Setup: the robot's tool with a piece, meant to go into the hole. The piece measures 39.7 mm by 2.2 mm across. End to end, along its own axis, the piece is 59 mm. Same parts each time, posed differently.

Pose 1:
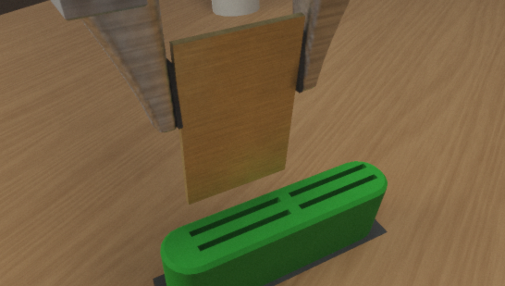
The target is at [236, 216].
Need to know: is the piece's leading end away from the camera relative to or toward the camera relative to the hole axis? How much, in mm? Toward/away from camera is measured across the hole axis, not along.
0 mm
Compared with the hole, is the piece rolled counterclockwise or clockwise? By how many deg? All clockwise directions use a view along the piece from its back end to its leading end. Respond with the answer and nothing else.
0.0 degrees
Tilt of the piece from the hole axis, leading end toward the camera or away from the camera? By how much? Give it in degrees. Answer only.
0.0 degrees
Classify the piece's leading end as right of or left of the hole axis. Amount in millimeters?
0 mm
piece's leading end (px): [237, 184]
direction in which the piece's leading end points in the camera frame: [-0.05, 0.64, 0.76]

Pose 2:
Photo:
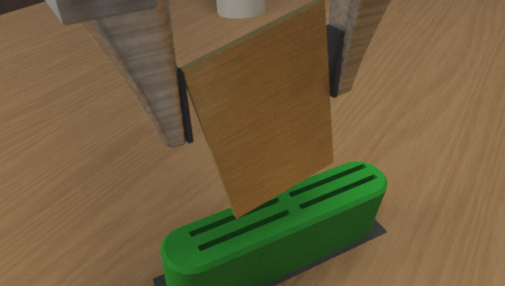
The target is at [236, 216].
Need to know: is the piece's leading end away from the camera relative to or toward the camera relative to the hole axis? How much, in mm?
6 mm toward
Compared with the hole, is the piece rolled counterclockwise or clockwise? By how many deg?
0.0 degrees
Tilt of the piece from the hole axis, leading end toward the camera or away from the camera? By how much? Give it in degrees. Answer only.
5.5 degrees away
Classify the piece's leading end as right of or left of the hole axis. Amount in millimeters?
17 mm right
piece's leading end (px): [284, 188]
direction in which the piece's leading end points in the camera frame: [0.18, 0.57, 0.80]

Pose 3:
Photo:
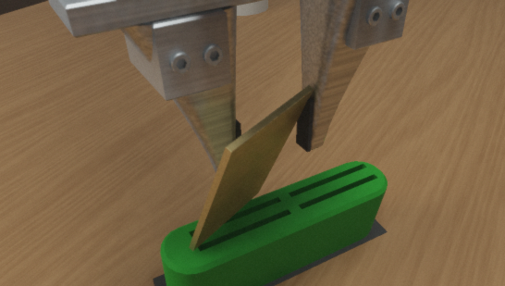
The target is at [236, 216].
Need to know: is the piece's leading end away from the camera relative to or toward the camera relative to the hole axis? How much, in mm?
2 mm toward
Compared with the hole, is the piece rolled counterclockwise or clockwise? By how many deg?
22.6 degrees counterclockwise
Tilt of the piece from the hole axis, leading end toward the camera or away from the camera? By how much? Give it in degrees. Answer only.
9.9 degrees away
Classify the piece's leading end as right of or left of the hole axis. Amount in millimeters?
4 mm left
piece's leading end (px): [225, 218]
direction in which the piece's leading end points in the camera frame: [-0.29, 0.49, 0.82]

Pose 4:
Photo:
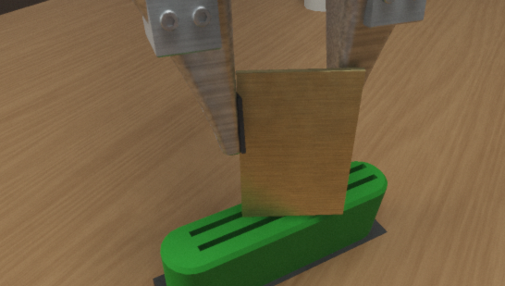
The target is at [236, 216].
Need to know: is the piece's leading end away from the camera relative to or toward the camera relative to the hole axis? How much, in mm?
3 mm away
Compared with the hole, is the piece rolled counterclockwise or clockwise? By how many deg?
28.3 degrees clockwise
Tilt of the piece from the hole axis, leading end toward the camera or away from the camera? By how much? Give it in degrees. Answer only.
7.3 degrees toward
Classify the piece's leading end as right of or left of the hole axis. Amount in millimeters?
22 mm right
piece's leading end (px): [292, 214]
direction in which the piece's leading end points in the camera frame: [0.01, 0.74, 0.67]

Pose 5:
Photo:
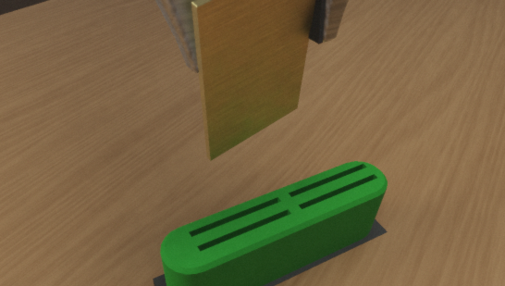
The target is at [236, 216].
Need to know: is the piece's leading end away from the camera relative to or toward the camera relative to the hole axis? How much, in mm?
12 mm away
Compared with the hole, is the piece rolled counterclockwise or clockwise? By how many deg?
9.4 degrees counterclockwise
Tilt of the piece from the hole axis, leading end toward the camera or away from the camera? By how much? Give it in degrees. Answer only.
11.8 degrees away
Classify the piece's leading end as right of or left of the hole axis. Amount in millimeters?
5 mm right
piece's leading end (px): [253, 132]
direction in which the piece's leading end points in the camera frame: [-0.04, 0.47, 0.88]

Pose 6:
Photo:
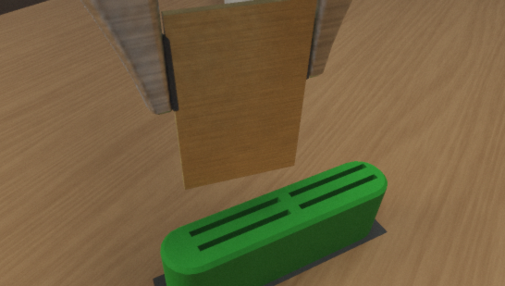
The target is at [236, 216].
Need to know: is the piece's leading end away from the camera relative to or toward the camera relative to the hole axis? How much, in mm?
3 mm toward
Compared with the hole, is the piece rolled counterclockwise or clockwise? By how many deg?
10.5 degrees clockwise
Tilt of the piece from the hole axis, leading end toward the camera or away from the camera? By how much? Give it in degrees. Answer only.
0.4 degrees away
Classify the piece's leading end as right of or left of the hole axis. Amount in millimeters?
1 mm right
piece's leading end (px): [240, 175]
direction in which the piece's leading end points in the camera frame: [-0.04, 0.64, 0.77]

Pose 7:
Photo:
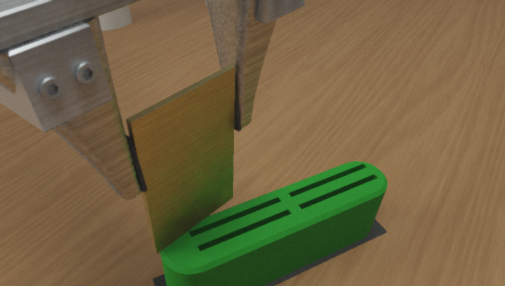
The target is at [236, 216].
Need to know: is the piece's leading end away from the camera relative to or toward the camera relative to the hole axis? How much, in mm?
3 mm toward
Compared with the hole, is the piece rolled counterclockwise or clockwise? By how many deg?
18.2 degrees counterclockwise
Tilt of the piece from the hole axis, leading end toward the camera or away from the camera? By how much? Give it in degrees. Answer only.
0.1 degrees toward
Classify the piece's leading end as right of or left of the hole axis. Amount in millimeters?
16 mm left
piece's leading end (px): [195, 223]
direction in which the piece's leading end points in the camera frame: [-0.05, 0.65, 0.76]

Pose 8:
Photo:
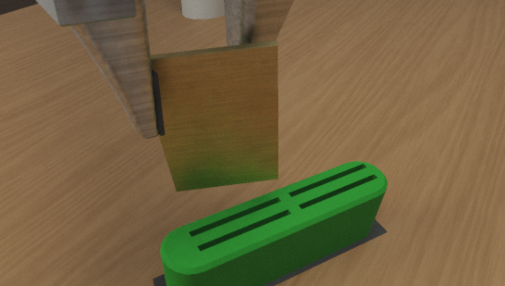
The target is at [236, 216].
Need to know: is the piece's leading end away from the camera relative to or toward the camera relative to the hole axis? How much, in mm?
8 mm away
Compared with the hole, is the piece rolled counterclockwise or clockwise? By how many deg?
22.8 degrees clockwise
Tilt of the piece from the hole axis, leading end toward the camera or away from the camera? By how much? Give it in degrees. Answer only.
6.2 degrees away
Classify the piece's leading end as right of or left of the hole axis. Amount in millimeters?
4 mm left
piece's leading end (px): [227, 183]
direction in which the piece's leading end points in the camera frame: [0.04, 0.56, 0.83]
